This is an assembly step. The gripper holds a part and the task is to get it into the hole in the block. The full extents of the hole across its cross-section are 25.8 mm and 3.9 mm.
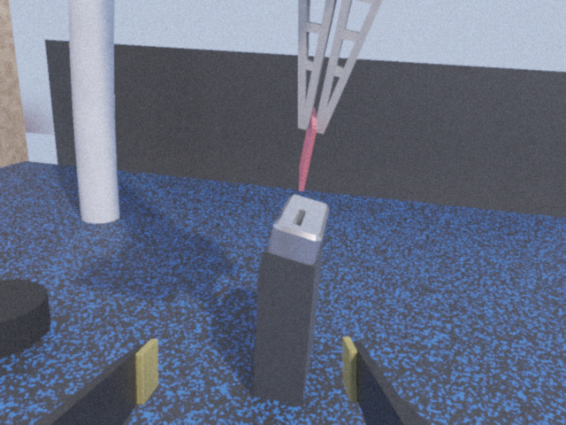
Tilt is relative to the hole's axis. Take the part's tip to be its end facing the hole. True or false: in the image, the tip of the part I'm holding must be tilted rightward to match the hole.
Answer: False

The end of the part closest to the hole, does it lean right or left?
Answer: It leans right.

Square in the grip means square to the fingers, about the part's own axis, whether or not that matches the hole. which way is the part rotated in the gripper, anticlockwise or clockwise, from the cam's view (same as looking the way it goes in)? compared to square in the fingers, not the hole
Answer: anticlockwise

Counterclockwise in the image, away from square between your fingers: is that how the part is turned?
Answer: Yes

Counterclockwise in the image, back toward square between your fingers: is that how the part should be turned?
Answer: No

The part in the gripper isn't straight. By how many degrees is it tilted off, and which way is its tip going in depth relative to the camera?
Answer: 14°, tip away from the camera

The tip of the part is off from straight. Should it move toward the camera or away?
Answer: toward

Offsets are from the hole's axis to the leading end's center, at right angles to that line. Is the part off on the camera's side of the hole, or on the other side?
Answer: the camera's side

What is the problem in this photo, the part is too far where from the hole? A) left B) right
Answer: A

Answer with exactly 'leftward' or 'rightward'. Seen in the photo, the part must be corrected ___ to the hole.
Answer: rightward

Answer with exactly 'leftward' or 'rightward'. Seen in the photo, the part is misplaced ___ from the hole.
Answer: leftward

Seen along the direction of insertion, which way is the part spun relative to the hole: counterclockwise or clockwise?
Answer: It's spun counterclockwise.
